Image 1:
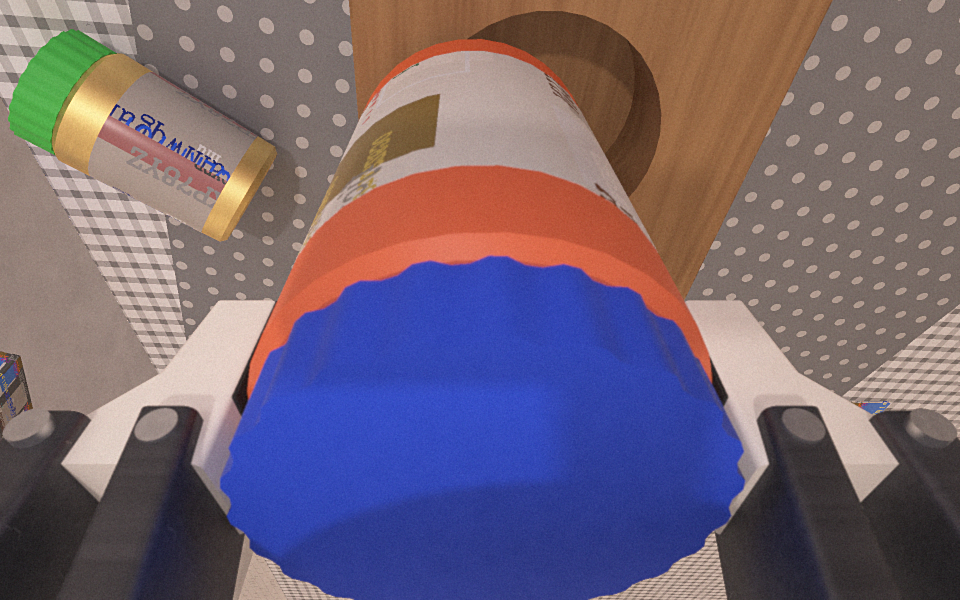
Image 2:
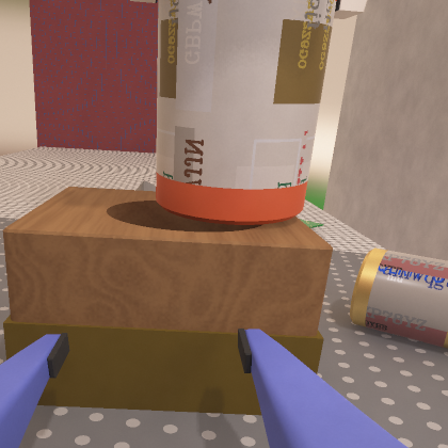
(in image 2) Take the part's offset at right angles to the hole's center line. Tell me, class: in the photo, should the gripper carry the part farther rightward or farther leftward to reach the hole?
It should carry it farther leftward.
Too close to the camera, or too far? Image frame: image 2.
Too far.
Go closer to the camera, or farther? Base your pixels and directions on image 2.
Closer.
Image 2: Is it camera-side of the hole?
No.
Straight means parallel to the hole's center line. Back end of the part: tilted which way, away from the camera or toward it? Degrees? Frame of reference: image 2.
Toward the camera, 4°
